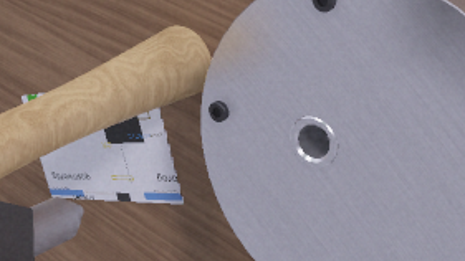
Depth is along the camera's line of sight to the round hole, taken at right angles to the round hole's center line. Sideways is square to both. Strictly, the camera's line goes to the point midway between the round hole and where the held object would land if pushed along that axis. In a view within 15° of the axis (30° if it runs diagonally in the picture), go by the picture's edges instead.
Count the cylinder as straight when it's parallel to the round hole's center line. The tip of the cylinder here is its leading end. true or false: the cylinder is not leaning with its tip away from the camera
false

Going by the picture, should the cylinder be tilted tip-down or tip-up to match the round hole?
tip-up

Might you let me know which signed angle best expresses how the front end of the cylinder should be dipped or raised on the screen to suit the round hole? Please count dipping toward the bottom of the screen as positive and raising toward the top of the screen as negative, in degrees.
-3°

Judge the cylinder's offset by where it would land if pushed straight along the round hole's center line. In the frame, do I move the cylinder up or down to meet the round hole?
down

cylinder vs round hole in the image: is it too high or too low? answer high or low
high

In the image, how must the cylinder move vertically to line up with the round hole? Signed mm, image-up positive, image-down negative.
-18.2 mm
